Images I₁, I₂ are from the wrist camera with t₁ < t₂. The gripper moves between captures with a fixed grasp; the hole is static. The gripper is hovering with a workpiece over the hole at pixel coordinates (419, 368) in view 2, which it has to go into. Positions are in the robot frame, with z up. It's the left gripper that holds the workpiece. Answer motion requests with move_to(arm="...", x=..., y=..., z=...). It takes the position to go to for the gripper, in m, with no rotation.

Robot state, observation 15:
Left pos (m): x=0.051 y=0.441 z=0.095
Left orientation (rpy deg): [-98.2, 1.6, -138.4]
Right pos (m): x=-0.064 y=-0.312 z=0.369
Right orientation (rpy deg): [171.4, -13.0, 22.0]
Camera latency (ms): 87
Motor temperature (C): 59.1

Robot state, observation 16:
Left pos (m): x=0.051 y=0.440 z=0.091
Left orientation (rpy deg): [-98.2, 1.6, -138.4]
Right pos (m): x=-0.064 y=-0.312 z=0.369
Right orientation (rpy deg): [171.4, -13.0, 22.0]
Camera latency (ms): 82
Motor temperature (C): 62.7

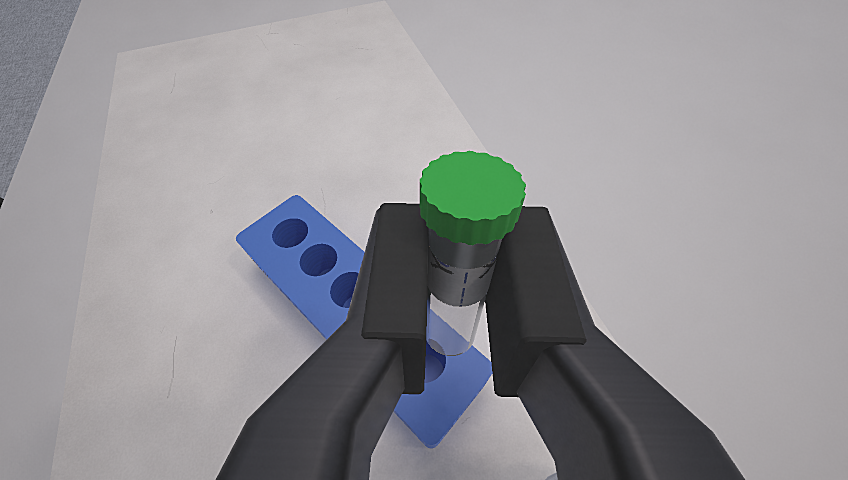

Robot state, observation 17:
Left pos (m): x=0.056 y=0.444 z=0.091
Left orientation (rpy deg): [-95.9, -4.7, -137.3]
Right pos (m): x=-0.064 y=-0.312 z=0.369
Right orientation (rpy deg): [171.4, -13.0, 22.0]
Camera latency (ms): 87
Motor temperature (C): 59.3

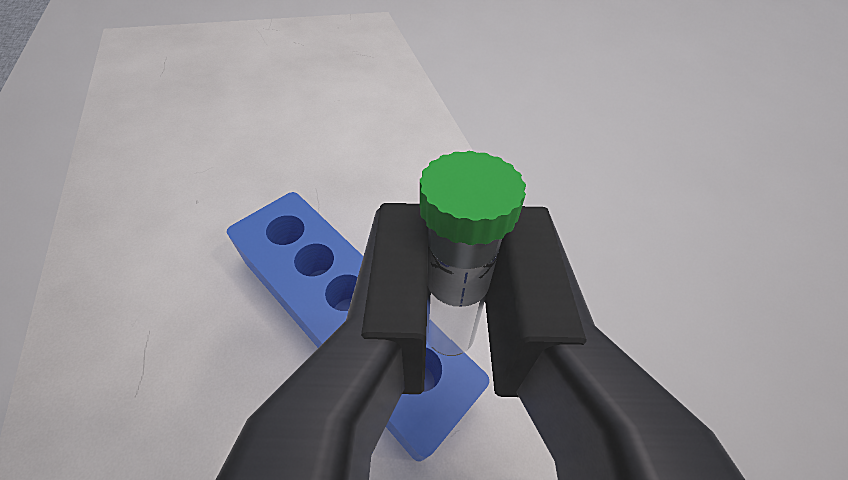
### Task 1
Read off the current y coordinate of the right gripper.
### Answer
-0.312
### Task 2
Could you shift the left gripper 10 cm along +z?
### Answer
move_to(arm="left", x=0.056, y=0.444, z=0.191)
